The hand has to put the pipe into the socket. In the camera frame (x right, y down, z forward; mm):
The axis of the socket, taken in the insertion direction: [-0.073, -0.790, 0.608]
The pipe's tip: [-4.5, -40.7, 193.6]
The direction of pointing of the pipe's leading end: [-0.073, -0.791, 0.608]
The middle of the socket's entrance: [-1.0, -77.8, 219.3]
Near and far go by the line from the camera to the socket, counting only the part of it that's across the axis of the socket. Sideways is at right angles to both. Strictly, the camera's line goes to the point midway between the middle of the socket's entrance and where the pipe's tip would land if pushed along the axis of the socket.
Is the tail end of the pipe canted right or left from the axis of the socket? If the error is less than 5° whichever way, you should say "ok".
ok

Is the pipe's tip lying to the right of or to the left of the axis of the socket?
Left

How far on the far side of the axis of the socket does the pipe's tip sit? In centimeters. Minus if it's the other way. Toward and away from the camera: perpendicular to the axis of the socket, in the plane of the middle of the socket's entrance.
+0.2
